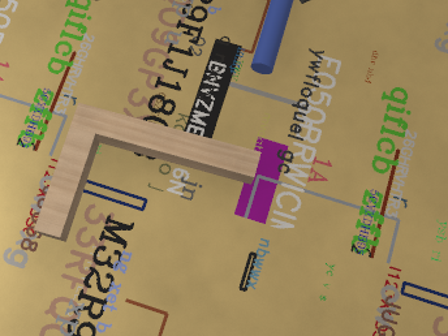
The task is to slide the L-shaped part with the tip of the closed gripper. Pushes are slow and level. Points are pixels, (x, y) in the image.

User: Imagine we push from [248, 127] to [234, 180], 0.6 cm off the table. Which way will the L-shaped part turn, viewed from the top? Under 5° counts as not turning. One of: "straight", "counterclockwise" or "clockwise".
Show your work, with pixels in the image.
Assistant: In the image, it goes mostly down.
The center of mass is at [130, 158].
The push's line passes right of the center of mass.
Pushing down, right of the center of mass, turns it clockwise.
Answer: clockwise
